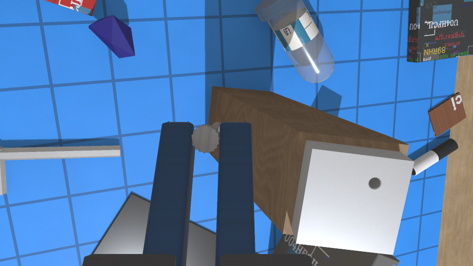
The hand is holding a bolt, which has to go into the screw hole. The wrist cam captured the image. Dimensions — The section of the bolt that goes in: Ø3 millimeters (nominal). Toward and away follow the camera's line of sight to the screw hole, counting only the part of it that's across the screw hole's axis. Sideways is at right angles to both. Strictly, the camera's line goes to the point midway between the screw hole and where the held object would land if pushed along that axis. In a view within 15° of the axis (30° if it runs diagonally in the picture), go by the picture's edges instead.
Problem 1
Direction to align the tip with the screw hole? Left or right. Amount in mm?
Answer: right, 35 mm

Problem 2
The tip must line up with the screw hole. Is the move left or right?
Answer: right

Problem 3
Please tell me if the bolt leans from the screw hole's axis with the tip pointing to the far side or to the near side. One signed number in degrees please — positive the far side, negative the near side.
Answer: 5

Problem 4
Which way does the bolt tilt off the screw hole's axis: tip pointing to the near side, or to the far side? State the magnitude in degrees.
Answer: far side, 5 degrees

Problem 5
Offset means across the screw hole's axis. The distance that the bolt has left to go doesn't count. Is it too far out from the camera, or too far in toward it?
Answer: Too far in toward the camera, 49 mm.

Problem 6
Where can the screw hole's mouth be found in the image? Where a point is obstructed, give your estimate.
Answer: (374, 183)

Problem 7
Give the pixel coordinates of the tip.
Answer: (217, 126)

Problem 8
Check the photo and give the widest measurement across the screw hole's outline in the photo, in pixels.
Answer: 12 px

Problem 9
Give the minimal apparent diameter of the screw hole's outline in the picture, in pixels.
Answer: 11 px

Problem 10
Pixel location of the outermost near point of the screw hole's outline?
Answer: (372, 178)

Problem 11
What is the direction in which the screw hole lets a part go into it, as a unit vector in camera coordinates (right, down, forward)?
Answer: [0.00, -0.21, 0.98]

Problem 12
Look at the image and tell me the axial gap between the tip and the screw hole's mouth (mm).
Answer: 18 mm
